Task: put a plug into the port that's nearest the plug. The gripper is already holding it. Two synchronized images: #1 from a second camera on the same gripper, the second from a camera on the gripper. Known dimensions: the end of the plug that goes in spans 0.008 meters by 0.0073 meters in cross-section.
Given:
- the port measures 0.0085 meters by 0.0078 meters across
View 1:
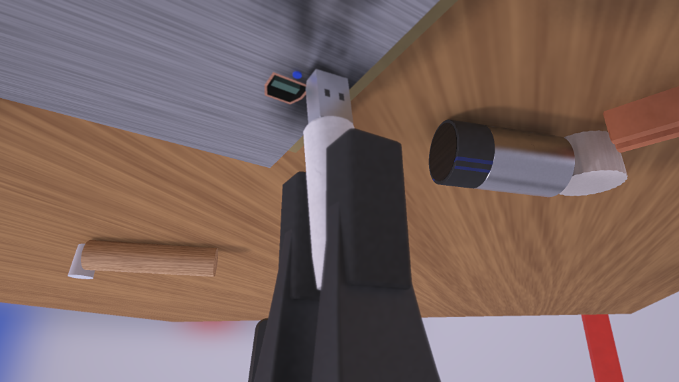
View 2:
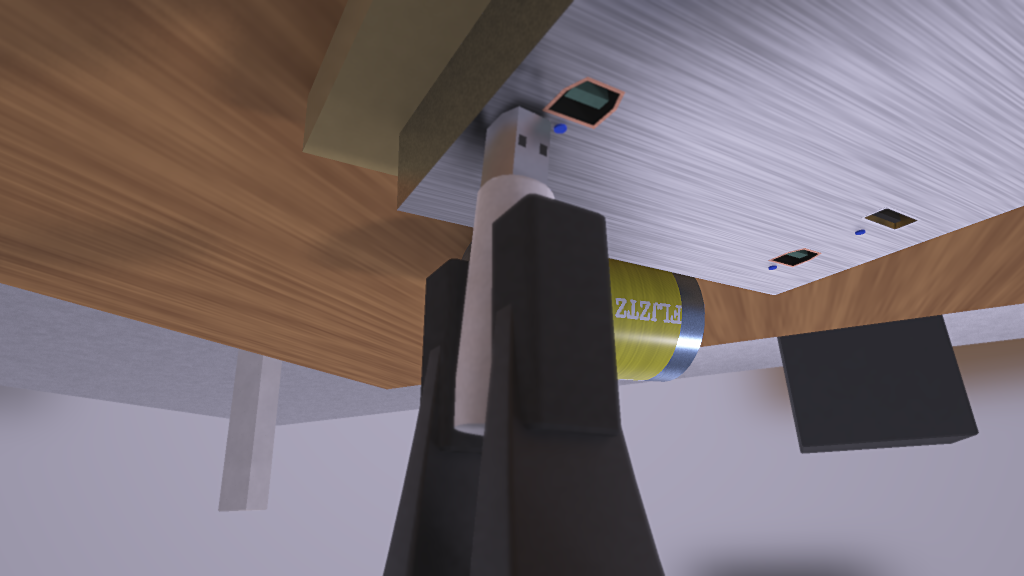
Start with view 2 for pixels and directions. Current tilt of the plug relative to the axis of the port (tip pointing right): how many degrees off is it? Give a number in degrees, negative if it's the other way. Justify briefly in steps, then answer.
Tip at (522, 125)
10 mm back along its center line: (517, 182)
If it were straight, that would be at (525, 183)
The difference has a component of 7.9 px left
At about 6.95 px/mm, that's 7.9 / 6.95 = 1.1 mm
Its back end leans asin(1.1 / 10) = 6° that way, so its tip points right
=> 6
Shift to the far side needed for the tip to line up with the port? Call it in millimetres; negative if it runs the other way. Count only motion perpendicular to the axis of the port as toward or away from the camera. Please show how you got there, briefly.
View 2: tip at (522, 125), port at (587, 102)
View 1: tip at (324, 82), port at (285, 90)
Let g be the gap along the axis, d the offset away from view 2's camera, and s the offset to the right in view 2
s ≈ -9.7 mm
In view 2 it looks 1.9 mm out along the axis: 0.8 g + 0.6 d + 0.04 s = 1.9
In view 1 it looks -2.7 mm out along the axis: 0.8 g - 0.57 d + 0.17 s = -2.7
Solving: g = 0.7 mm, d = 2.9 mm
=> -2.9
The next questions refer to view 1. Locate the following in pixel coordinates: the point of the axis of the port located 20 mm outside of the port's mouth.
(278, 166)
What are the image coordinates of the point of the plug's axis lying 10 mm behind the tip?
(327, 120)
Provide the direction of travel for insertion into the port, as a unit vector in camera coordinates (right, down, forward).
[0.02, -0.92, 0.39]
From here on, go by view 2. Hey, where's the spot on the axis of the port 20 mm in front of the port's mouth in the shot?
(599, 227)
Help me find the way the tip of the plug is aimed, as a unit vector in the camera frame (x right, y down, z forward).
[0.08, -0.92, 0.38]
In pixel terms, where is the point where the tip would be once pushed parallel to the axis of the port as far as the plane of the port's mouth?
(522, 121)
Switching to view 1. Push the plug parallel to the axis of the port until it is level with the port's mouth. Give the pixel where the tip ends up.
(324, 80)
